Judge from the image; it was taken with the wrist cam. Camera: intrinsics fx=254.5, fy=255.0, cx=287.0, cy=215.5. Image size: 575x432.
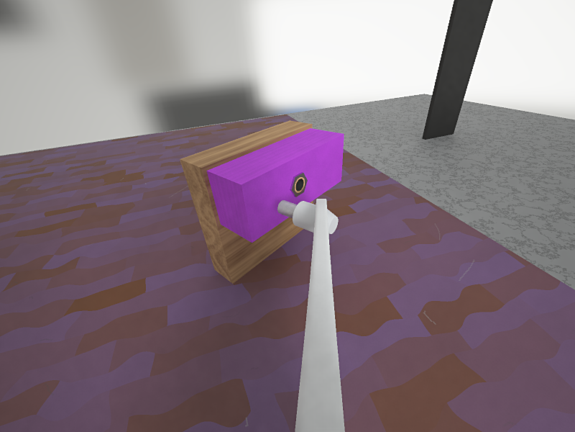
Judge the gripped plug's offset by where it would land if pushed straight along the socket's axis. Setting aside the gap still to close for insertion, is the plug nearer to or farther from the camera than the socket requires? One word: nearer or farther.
nearer
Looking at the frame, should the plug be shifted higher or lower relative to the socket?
Higher
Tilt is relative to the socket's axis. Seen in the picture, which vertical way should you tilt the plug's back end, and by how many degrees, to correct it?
Down, 2°
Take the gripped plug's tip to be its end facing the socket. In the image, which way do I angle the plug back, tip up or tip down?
Tip up
